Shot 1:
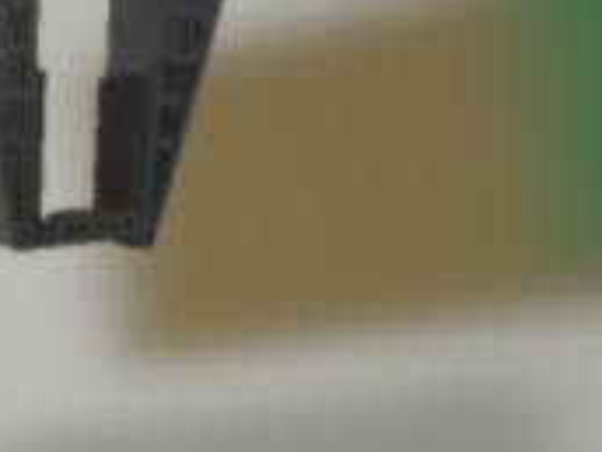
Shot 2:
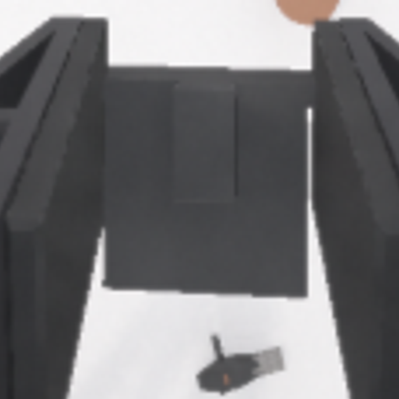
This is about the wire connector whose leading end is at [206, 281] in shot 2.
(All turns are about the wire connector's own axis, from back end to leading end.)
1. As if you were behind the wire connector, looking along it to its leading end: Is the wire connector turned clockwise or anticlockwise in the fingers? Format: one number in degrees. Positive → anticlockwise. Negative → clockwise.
-4

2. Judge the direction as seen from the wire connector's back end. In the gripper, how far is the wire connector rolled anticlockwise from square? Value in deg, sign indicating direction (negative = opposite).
-4
